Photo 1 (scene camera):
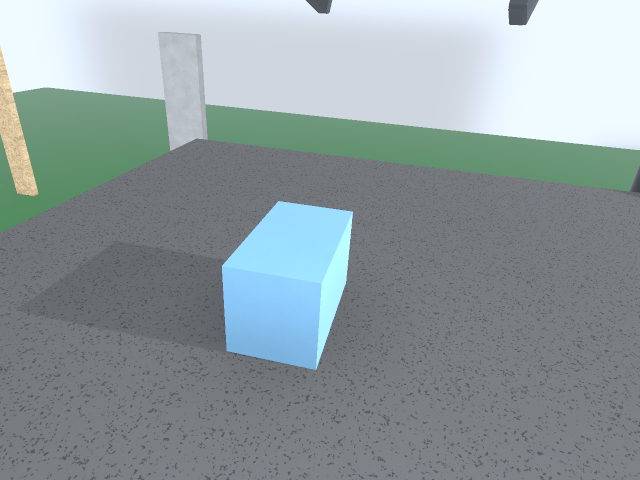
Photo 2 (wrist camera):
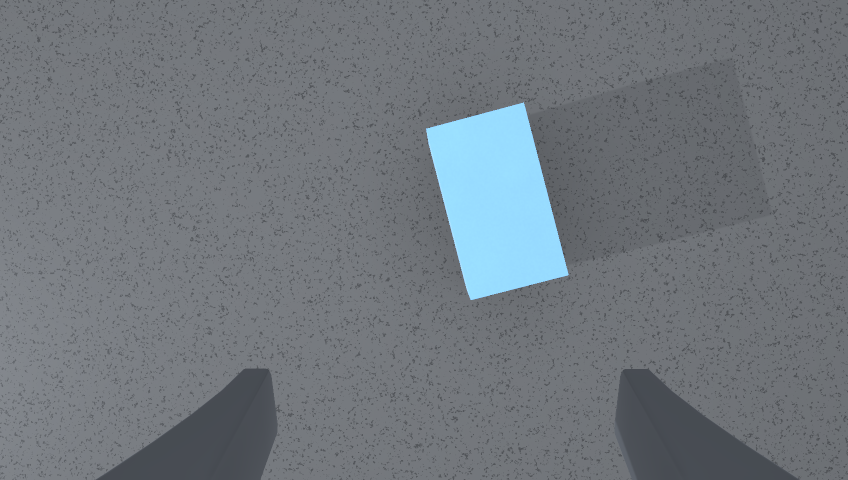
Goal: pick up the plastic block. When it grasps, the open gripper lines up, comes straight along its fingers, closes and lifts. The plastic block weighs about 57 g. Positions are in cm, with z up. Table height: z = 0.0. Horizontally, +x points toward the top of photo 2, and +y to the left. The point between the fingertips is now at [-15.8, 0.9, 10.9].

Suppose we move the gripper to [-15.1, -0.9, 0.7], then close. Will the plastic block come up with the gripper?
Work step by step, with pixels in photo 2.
Open fingertips: [401, 302] and [584, 302]
Their height above the table: 0.7 cm
Way in: clear.
The fingers overlap it by 0.8 cm from their tips.
They only catch its edge, so the first finger pushes it aside.
Answer: No.

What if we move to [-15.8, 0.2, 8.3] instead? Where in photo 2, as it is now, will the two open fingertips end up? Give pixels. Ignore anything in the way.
[335, 368] and [616, 369]

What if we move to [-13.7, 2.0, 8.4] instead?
[258, 281] and [540, 280]

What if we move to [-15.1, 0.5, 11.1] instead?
[295, 368] and [647, 368]

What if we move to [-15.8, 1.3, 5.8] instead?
[312, 347] and [550, 347]

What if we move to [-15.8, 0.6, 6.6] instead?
[330, 354] and [581, 354]

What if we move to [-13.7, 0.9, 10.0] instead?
[286, 291] and [605, 290]
